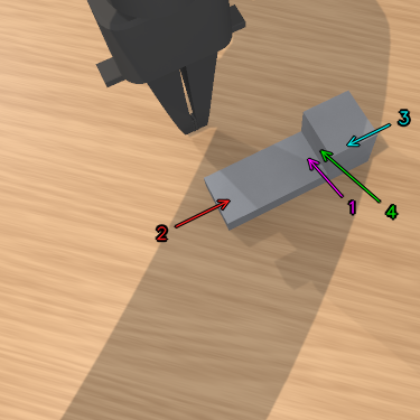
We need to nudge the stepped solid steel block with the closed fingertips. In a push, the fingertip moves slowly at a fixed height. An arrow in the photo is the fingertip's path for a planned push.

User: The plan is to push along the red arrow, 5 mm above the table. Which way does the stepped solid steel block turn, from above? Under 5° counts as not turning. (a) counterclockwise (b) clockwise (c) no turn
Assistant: c
